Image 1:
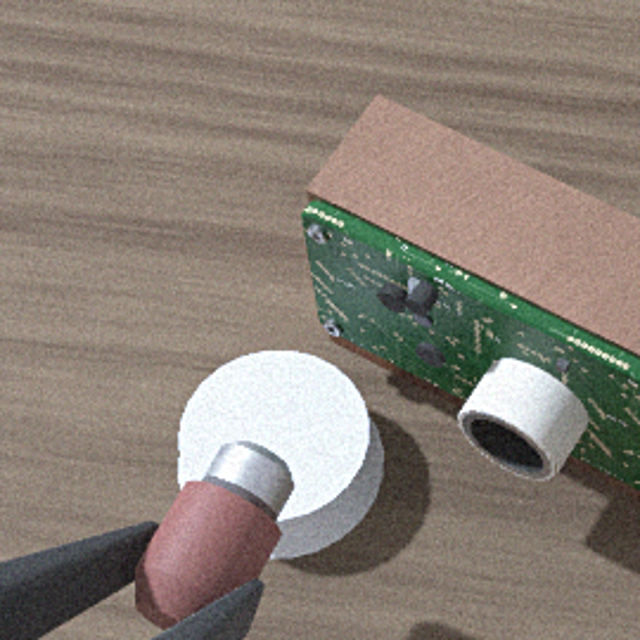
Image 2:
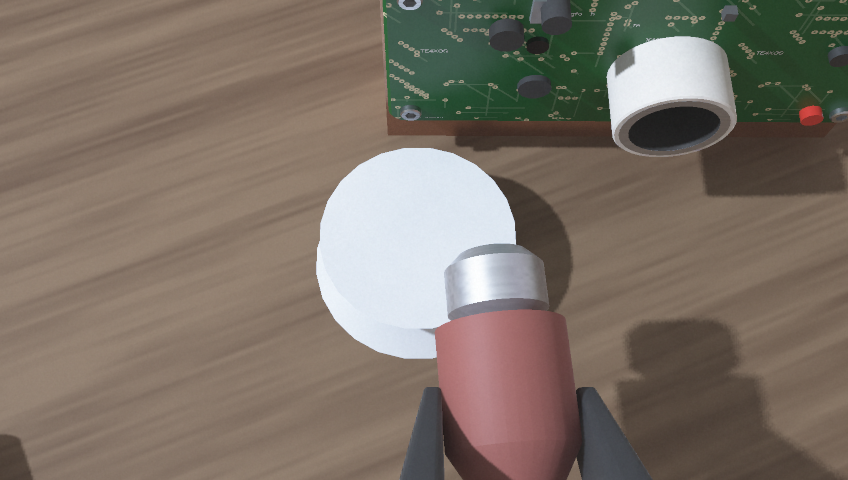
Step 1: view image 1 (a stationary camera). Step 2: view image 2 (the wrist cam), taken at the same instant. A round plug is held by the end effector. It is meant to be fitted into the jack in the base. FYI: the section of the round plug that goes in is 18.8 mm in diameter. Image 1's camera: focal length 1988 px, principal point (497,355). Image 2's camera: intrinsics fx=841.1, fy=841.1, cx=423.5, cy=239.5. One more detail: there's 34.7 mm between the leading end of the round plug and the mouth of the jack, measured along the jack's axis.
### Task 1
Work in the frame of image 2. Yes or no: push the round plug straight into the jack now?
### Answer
No. Tilt the round plug's back end 4° to the left and 4° nearer to the camera, pivoting on its tip. Shift the round plug 38 mm to the right and 22 mm further from the camera. Then guide it straight in.
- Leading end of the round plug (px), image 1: (263,456)
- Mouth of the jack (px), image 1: (506,446)
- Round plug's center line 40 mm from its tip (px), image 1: (174,612)
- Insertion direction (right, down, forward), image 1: [0.50, -0.76, 0.41]
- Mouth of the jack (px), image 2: (673,129)
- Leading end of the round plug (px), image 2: (492,255)
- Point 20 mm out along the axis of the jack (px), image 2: (684,212)
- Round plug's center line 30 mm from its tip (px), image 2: (509,415)
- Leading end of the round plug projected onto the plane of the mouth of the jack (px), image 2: (486,97)
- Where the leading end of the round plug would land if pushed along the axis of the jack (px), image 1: (347,338)

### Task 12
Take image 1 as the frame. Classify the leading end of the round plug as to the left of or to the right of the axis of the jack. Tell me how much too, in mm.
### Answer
Left, 44 mm

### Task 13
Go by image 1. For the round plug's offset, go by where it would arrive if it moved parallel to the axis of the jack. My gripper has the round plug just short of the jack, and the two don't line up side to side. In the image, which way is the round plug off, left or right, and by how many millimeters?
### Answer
Left, 44 mm
